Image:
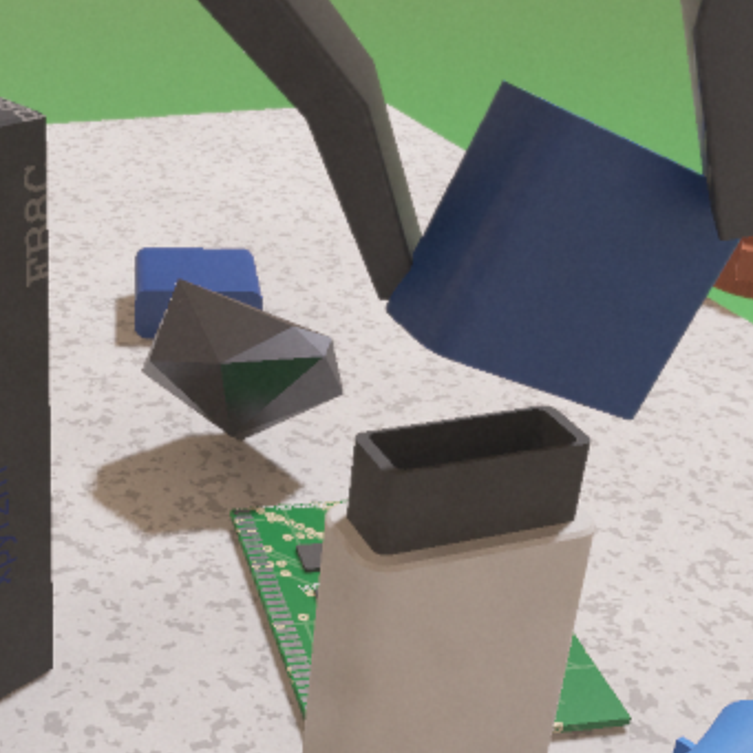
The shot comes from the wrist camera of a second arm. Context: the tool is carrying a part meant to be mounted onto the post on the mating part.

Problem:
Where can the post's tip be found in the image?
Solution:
(473, 437)
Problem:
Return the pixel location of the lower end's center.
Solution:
(510, 365)
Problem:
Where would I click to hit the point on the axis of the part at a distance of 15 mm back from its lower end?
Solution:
(571, 255)
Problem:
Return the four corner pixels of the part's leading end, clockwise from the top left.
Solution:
(374, 303), (578, 375), (643, 426), (428, 353)
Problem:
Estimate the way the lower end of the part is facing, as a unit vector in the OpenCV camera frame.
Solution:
[-0.41, 0.87, 0.28]
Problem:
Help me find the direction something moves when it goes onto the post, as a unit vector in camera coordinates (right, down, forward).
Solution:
[-0.04, 0.89, 0.44]
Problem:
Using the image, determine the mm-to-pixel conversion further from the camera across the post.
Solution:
3.8
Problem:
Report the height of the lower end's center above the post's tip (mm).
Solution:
13.2
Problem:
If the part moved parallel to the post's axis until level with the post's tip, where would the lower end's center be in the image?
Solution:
(494, 459)
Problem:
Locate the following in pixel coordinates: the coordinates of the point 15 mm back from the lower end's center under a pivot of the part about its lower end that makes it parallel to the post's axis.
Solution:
(529, 250)
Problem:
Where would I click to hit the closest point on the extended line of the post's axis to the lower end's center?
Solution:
(487, 345)
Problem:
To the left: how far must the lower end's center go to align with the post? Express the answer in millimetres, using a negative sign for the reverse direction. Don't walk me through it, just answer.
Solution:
3.0
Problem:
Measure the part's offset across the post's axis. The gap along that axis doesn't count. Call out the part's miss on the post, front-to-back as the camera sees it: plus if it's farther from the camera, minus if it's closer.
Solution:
-4.5 mm
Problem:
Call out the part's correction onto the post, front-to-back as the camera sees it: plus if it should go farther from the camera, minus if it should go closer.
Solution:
+4.5 mm
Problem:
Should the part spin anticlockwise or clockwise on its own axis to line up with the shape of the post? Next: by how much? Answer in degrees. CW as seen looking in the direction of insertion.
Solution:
2° anticlockwise
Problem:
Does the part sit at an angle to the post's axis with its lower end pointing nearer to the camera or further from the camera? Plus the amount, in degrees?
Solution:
14° nearer
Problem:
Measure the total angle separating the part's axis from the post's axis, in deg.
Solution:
24
